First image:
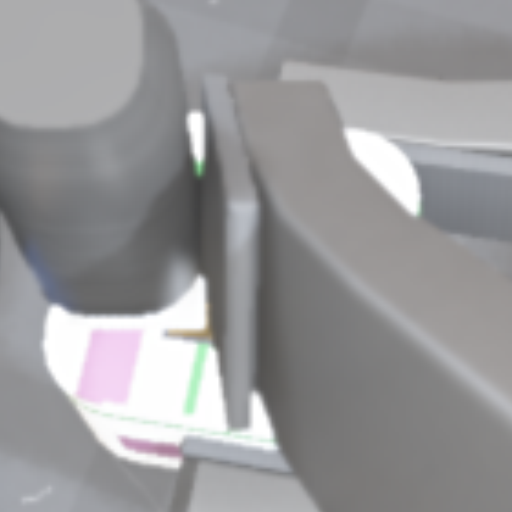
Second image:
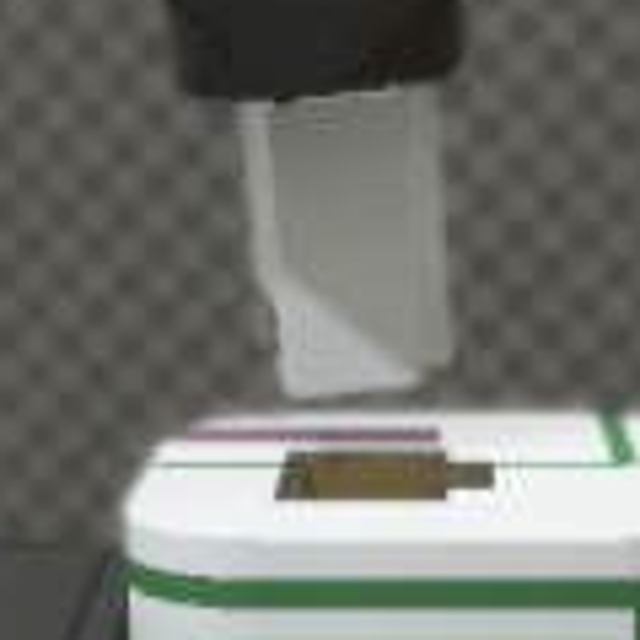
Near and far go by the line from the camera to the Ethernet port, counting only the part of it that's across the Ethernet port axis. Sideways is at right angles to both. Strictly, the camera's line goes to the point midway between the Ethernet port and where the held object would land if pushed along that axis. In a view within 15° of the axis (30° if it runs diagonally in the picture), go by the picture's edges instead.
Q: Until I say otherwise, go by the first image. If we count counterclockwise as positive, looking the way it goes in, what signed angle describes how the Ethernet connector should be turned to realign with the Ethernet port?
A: -10.6°
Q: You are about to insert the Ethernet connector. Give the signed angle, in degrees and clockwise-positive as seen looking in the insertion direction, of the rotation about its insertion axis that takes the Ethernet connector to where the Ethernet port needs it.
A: +10.6°
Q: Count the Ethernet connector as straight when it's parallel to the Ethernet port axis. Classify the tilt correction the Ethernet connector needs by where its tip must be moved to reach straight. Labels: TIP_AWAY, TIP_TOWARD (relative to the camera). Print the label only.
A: TIP_TOWARD
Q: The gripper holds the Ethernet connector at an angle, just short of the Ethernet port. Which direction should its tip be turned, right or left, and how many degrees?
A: Right, 3.6 degrees
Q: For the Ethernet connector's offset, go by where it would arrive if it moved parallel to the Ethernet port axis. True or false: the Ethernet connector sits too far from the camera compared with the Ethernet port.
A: True
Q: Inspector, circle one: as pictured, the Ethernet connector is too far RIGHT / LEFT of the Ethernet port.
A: Left
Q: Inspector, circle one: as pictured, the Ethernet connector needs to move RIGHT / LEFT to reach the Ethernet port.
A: Right
